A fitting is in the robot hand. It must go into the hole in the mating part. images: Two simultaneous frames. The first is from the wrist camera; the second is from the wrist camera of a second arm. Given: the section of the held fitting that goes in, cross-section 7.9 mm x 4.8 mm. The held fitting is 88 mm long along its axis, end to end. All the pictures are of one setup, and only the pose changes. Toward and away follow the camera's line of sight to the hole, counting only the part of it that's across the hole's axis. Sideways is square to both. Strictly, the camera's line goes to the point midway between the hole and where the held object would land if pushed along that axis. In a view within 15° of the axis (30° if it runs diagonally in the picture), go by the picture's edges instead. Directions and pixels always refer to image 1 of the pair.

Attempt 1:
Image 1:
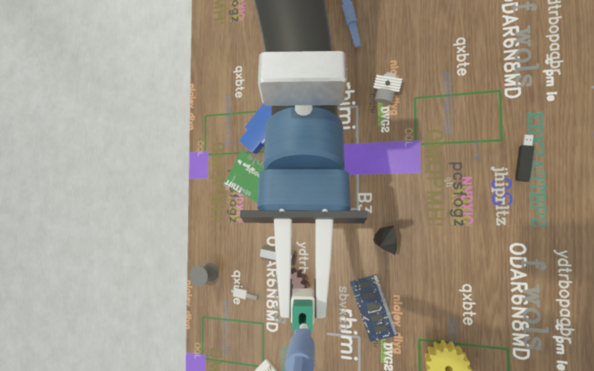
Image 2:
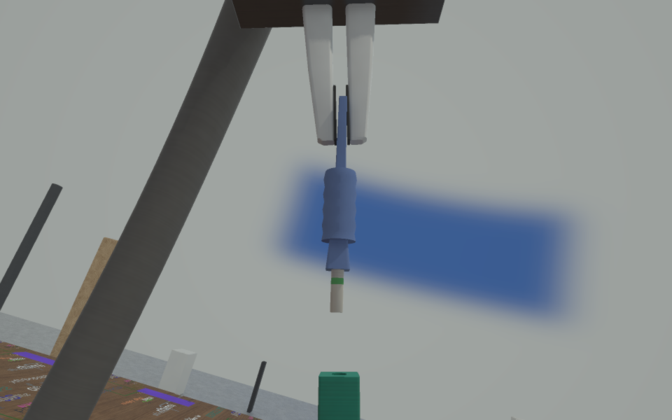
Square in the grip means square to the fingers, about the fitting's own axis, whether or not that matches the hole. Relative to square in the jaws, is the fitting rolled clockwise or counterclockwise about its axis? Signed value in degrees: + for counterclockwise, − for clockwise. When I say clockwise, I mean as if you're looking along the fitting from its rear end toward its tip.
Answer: 2
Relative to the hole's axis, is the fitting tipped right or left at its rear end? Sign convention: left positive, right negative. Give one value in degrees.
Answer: 2
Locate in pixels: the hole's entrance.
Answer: (302,319)
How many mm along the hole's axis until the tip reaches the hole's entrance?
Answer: 21 mm

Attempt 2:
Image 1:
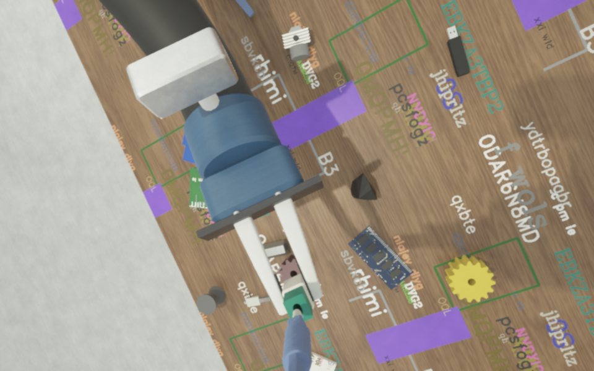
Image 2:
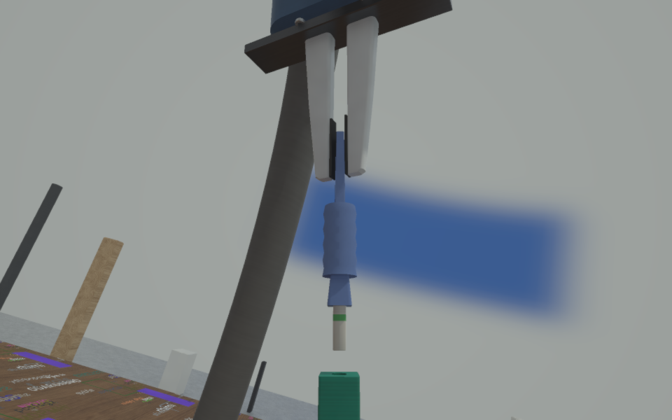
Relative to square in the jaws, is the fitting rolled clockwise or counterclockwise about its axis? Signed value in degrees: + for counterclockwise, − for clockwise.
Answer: 26
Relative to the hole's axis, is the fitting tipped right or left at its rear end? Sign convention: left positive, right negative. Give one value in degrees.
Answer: 0
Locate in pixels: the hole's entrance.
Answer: (298,309)
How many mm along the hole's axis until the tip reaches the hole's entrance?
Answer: 8 mm

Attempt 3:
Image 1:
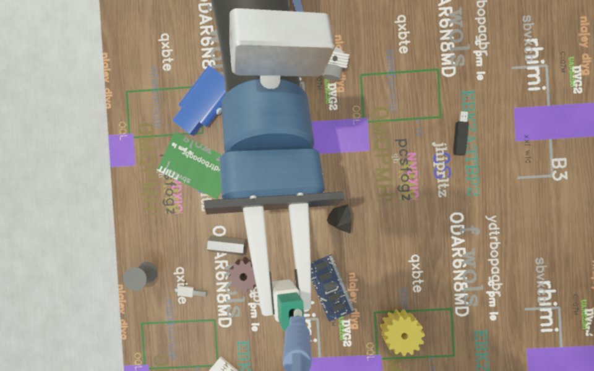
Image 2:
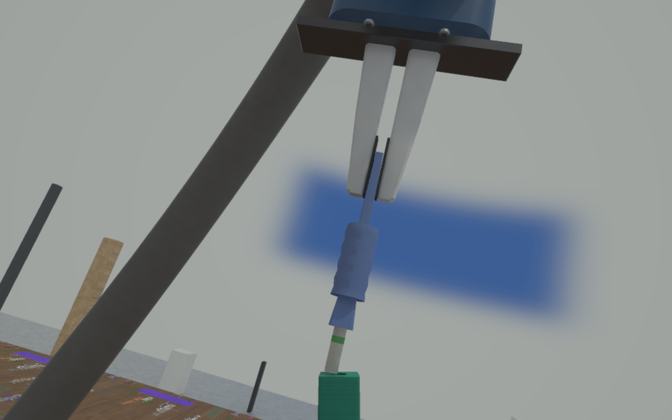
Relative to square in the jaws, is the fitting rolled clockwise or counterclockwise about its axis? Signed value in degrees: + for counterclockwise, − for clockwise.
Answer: 3
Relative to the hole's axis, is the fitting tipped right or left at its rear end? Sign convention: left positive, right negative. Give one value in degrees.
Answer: 12
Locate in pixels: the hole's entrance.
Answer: (292,315)
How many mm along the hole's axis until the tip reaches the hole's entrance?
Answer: 1 mm

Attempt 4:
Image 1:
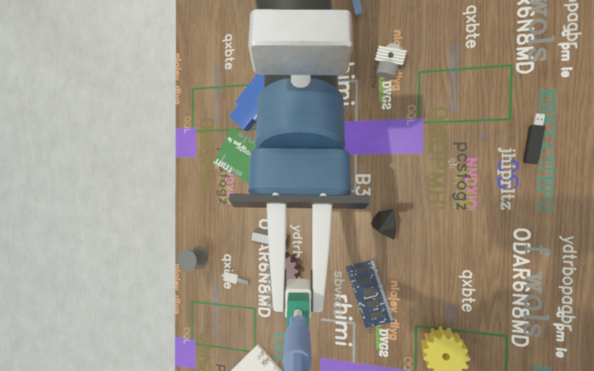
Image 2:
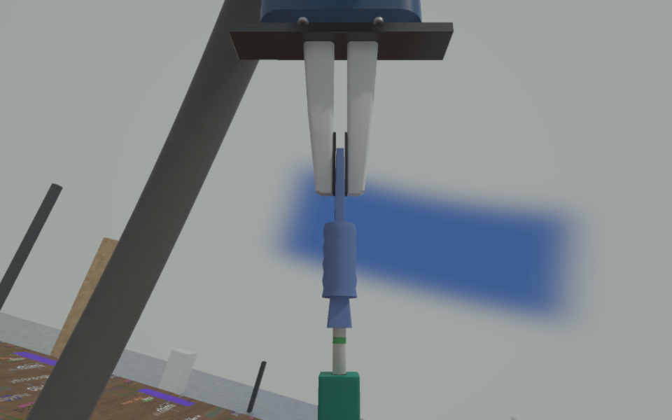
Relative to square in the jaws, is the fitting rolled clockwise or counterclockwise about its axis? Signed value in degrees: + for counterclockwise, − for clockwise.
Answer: 0
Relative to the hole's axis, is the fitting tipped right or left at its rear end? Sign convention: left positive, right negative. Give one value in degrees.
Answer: 0
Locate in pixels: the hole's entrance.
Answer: (298,315)
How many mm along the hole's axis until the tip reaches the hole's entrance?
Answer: 0 mm

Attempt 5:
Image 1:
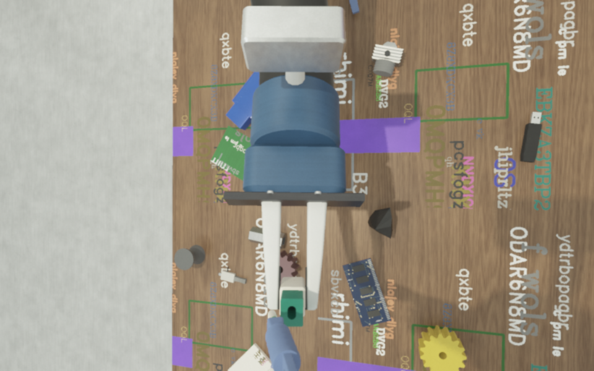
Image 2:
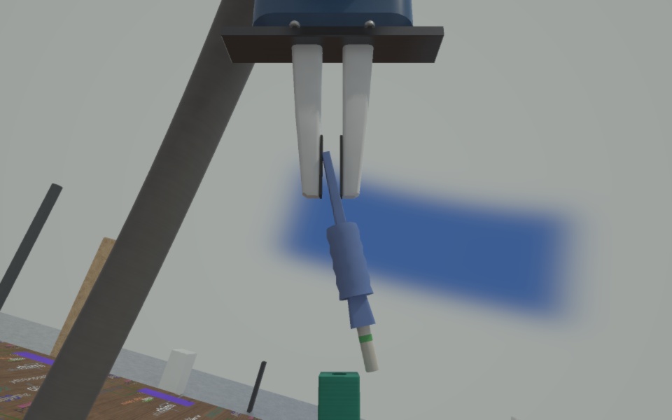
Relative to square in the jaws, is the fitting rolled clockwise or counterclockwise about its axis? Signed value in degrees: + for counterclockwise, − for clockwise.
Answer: 0
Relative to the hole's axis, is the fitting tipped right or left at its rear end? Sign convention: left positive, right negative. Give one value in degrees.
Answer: -12
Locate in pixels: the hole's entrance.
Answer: (291,312)
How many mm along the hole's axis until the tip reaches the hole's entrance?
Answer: 1 mm
